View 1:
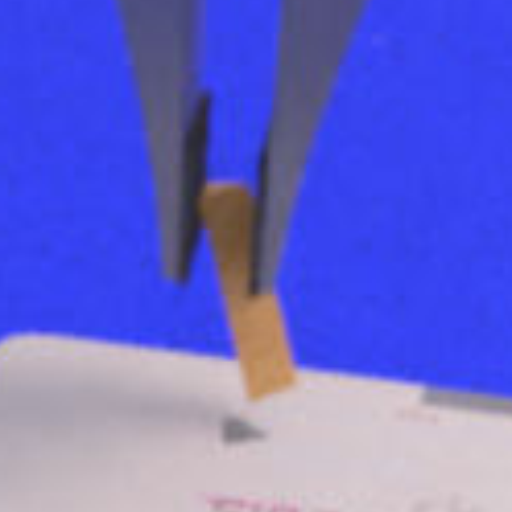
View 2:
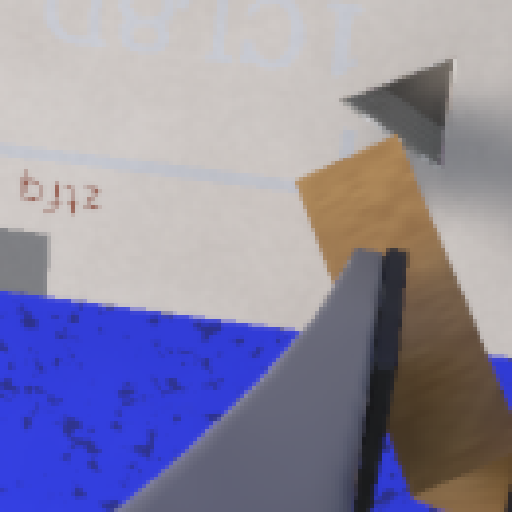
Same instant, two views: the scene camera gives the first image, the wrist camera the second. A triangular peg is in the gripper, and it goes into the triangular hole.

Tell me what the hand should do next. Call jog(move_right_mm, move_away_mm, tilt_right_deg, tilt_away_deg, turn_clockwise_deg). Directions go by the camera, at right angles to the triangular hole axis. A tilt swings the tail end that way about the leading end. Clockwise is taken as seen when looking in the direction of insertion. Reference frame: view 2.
jog(2.9, -3.2, -20, -12, -2)
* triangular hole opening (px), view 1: (240, 431)
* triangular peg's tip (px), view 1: (268, 391)
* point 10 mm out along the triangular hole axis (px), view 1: (247, 369)
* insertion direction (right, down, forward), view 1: [-0.11, 0.89, 0.44]
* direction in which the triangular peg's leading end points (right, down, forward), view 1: [0.22, 0.95, 0.22]
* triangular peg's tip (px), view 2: (357, 178)
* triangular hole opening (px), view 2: (412, 109)
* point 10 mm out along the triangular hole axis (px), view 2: (402, 174)
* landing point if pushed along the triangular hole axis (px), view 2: (362, 145)
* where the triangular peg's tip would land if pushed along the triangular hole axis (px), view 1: (265, 422)
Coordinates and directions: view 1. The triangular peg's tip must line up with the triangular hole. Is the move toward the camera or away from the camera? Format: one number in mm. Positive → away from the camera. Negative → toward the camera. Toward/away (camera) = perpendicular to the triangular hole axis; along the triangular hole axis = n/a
-3.0
